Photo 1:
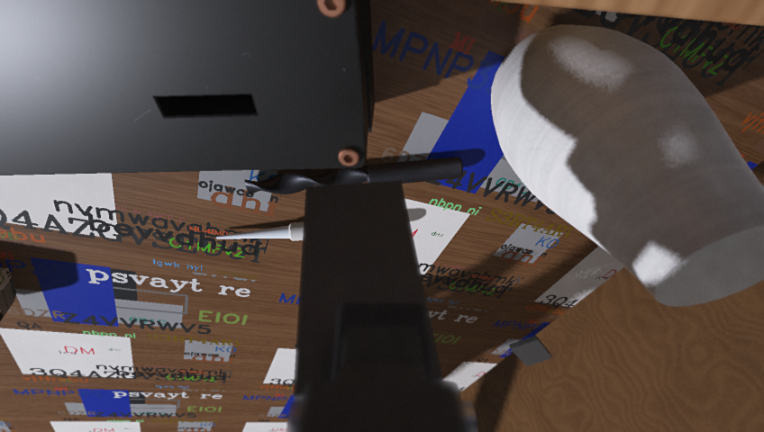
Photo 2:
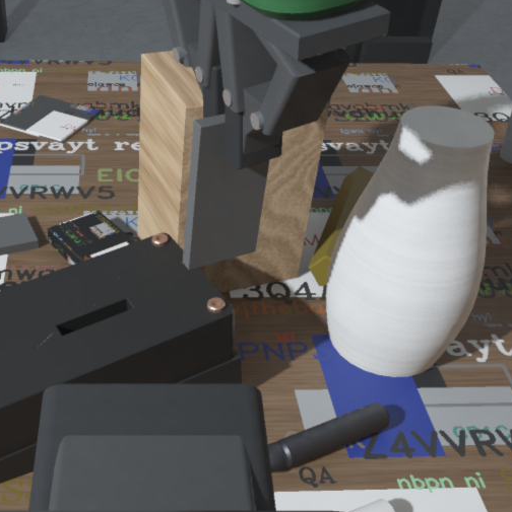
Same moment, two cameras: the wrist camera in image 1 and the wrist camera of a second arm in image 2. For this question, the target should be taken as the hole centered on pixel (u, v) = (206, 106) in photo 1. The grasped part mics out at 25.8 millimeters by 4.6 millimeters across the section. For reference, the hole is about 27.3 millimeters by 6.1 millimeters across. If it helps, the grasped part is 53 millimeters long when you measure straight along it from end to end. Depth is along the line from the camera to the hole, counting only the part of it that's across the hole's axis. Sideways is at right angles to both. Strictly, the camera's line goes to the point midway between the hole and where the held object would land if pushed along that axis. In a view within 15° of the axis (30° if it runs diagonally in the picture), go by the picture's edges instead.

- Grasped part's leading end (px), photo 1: [354, 189]
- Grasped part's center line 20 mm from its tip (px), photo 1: [358, 245]
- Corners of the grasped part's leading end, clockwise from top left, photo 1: [306, 186], [401, 179], [400, 192], [308, 198]
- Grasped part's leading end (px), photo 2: [219, 257]
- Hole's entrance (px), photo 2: [95, 315]
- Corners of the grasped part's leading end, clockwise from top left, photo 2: [182, 262], [248, 244], [255, 252], [188, 270]
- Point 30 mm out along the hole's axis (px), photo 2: [84, 250]
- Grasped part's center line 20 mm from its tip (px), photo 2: [225, 208]
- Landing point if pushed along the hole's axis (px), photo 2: [219, 299]
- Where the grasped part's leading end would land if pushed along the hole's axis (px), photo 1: [357, 148]
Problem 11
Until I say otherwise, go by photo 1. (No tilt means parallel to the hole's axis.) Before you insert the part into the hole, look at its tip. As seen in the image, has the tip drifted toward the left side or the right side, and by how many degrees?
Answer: The left side, 6 degrees
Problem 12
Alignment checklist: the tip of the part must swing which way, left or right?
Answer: right
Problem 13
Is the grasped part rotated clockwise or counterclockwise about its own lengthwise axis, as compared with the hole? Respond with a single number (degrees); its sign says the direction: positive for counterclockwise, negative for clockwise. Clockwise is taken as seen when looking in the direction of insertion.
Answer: -2
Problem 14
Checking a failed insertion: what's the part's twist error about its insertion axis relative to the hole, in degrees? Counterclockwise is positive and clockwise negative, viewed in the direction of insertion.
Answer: -2°
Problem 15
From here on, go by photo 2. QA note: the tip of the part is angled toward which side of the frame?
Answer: Left
